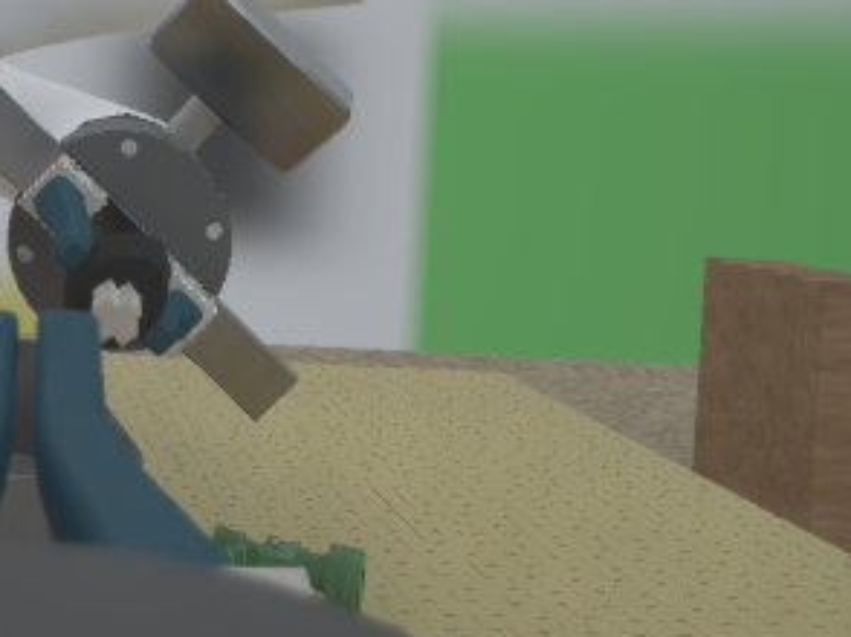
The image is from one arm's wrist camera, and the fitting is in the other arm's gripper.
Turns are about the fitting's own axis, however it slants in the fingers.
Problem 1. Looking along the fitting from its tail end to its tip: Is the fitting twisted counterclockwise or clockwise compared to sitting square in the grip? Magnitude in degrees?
10° counterclockwise
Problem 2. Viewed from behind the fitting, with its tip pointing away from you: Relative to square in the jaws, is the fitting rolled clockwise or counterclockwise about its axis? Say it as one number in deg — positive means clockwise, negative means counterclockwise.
-10
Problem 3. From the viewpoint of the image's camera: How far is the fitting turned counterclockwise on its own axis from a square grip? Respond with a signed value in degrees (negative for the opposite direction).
-10
